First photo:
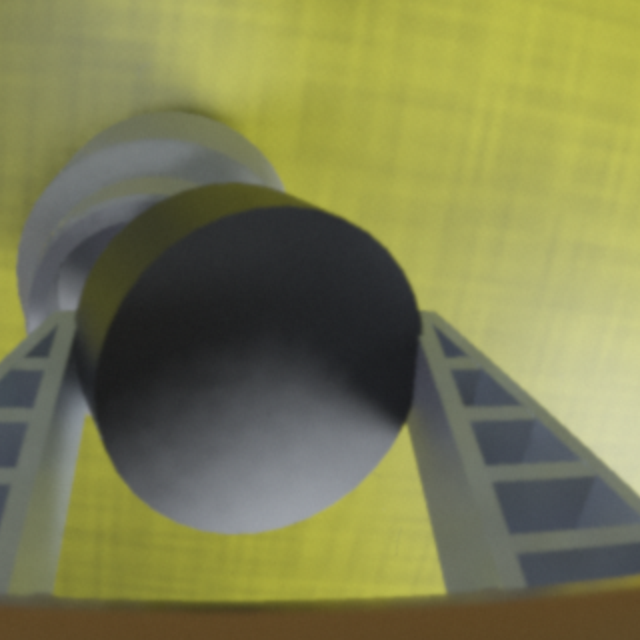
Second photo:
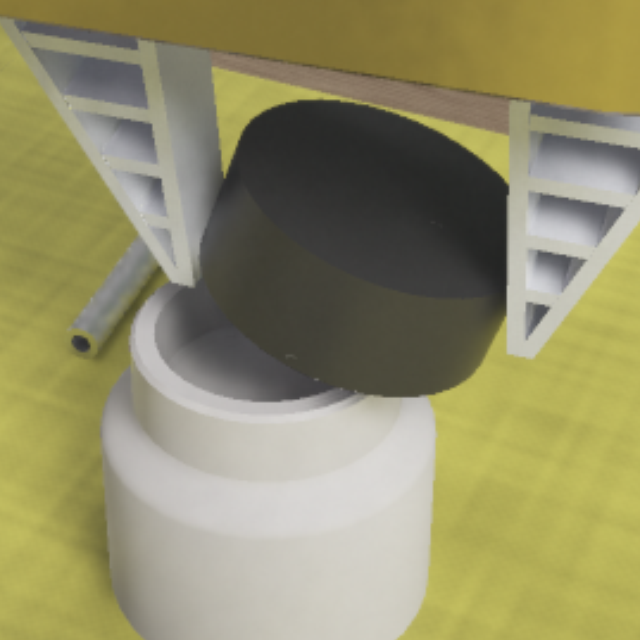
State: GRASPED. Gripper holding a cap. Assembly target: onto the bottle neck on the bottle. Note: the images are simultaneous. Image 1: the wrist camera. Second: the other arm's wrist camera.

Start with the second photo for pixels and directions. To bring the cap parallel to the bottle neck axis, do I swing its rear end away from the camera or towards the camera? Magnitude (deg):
away, 2°
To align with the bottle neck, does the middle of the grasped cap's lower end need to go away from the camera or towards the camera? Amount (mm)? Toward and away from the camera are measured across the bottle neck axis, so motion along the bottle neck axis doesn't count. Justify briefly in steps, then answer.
The second photo: leading end at (344, 290), bottle neck at (266, 330)
The first photo: leading end at (225, 334), bottle neck at (151, 323)
Let g be the gap along the axis, d the offset away from the second photo's camera, and s the offset to the right in the second photo
s ≈ 12.3 mm
In the second photo it looks 6.1 mm out along the axis: 0.8 g + 0.6 d - 0.02 s = 6.1
In the first photo it looks -0.5 mm out along the axis: 0.4 g - 0.78 d - 0.47 s = -0.5
Solving: g = 9.4 mm, d = -2.0 mm
So: away, 2.0 mm
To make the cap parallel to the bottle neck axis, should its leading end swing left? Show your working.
Leading end at (344, 290)
10 mm back along its center line: (365, 242)
If it were straight, that would be at (345, 237)
The difference has a component of 20.6 px right
At about 6.54 px/mm, that's 20.6 / 6.54 = 3.1 mm
Its rear end leans asin(3.1 / 10) = 18° that way, so its leading end points left
So: no
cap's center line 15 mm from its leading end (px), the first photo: (258, 369)
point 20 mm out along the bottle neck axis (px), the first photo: (140, 377)
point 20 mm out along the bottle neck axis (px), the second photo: (265, 226)
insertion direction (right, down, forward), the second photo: [0.04, 0.85, 0.52]
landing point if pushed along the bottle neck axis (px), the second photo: (343, 338)
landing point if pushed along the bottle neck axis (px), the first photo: (224, 311)
